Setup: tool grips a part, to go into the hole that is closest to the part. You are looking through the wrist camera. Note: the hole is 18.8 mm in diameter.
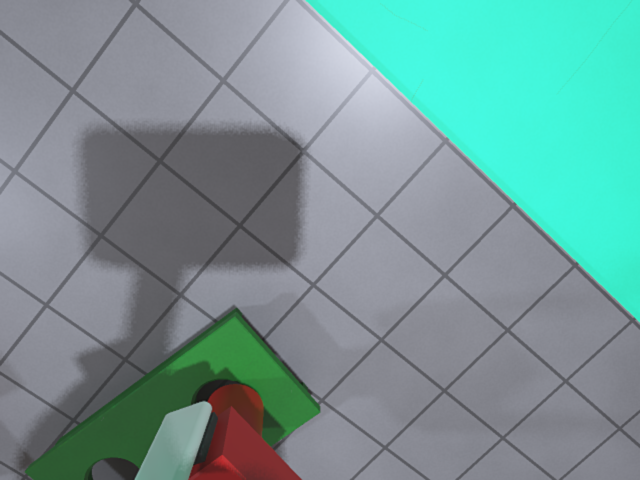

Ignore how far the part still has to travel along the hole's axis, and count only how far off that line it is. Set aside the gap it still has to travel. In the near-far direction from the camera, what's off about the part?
It's too near the camera.
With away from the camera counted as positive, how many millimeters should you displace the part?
2 mm
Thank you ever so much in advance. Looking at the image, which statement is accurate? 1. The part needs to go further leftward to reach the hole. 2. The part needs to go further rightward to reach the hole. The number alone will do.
1
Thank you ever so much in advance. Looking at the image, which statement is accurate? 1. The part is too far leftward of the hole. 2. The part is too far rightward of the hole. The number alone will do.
2
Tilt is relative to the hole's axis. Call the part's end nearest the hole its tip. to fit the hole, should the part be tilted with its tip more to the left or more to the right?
right
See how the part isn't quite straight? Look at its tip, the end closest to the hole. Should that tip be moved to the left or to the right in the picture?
Right
